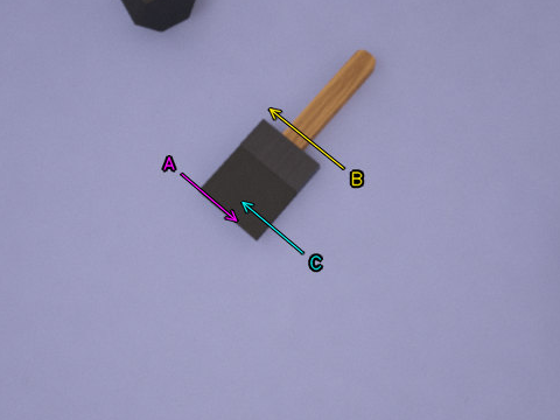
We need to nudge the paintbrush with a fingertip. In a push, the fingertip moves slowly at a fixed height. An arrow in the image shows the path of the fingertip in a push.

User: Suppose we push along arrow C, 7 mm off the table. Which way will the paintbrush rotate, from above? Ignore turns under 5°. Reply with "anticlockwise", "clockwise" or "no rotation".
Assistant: clockwise
